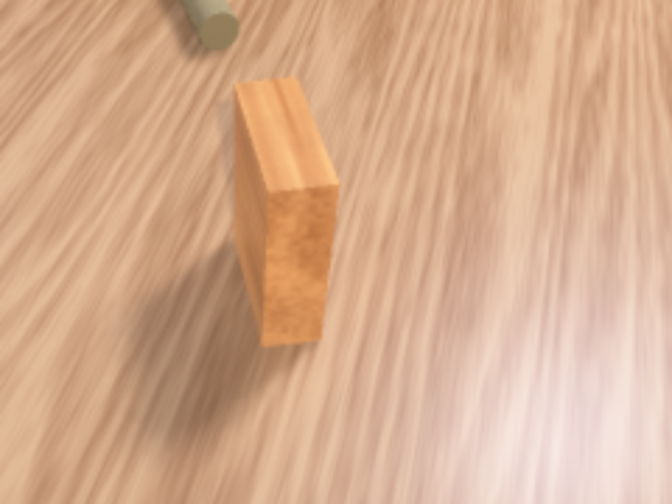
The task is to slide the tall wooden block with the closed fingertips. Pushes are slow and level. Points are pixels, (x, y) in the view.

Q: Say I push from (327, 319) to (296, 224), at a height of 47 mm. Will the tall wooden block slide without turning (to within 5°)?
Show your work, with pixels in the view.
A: In the view, it goes mostly up.
The center of mass is at (278, 214). Projected to the push's height, it's at (280, 178).
The push's line passes through the center of mass.
Pushing up, through the center of mass, slides it with almost no turn.
Answer: Yes.
